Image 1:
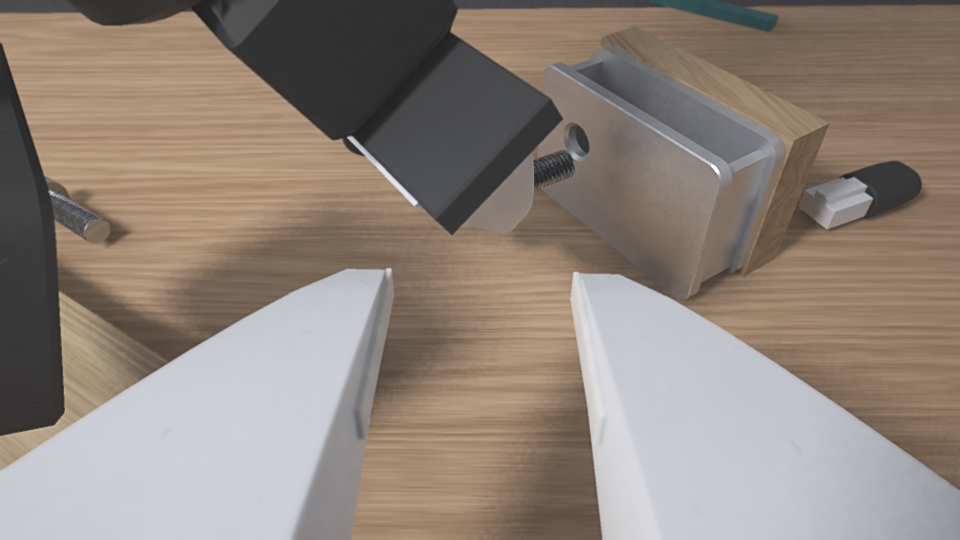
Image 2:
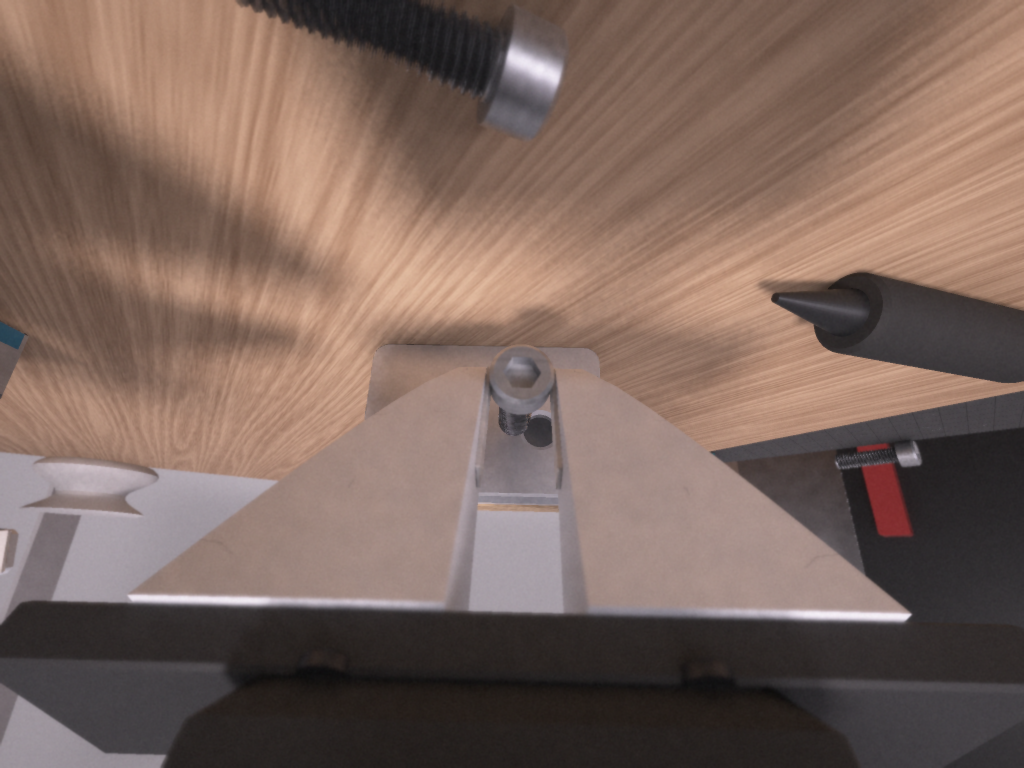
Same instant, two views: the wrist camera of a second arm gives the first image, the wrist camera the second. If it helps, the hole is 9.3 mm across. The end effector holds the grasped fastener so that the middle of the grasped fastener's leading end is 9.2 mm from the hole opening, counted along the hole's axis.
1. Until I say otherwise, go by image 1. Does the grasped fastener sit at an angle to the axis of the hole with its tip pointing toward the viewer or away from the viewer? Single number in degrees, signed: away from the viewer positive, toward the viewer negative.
-2
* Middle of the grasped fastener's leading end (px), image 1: (566, 163)
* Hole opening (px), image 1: (576, 142)
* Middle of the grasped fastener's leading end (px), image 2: (513, 421)

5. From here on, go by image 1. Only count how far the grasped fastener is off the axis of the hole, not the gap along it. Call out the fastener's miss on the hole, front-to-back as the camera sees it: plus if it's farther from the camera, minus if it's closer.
-5.7 mm
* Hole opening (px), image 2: (540, 429)
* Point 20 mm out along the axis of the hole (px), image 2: (544, 406)
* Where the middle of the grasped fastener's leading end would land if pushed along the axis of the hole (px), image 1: (592, 152)
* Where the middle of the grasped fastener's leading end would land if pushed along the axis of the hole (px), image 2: (514, 431)
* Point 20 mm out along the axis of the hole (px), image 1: (518, 165)
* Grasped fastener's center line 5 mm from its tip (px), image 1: (551, 168)
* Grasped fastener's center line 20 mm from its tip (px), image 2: (518, 395)

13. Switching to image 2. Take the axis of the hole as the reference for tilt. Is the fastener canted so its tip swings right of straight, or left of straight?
Left

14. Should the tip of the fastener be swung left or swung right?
It should be swung right.
